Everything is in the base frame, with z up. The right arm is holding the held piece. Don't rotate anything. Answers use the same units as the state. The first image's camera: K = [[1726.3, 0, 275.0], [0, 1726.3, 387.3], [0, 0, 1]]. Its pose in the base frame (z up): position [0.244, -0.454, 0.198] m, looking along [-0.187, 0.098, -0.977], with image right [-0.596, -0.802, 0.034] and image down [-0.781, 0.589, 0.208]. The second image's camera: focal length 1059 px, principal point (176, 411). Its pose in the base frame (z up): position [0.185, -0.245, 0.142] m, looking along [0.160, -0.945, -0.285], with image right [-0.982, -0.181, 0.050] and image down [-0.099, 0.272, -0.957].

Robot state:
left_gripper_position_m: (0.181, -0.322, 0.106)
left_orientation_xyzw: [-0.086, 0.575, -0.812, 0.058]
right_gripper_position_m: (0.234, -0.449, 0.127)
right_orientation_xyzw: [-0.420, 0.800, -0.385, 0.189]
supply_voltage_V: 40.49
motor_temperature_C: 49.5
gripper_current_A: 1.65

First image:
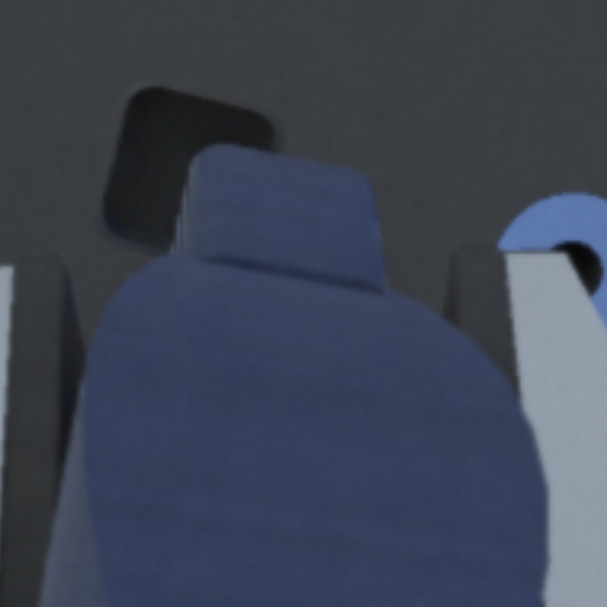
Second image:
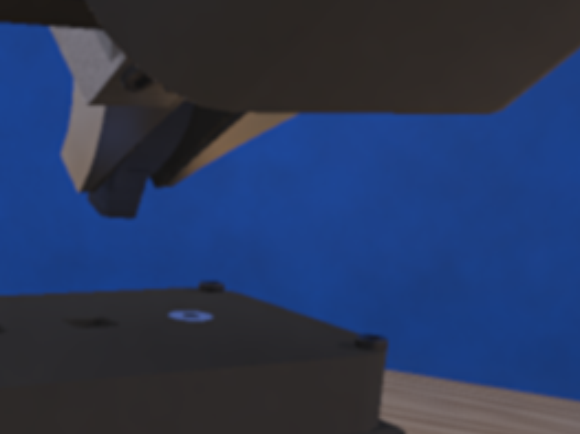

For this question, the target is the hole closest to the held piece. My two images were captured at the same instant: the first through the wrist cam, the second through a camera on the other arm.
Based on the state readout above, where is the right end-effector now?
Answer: (0.234, -0.449, 0.127)
